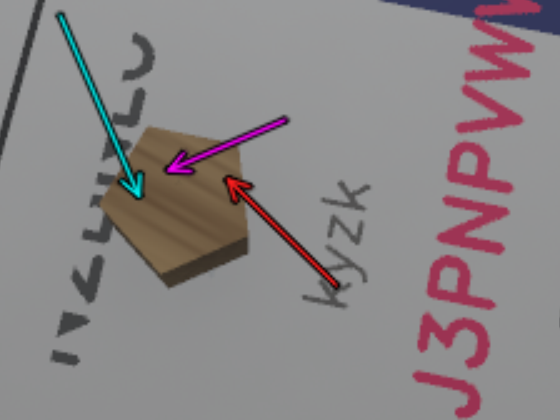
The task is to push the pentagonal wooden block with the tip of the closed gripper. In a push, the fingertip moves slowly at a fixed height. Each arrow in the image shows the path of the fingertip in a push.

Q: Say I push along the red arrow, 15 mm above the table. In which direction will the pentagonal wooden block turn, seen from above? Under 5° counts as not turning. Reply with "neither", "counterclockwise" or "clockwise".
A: counterclockwise
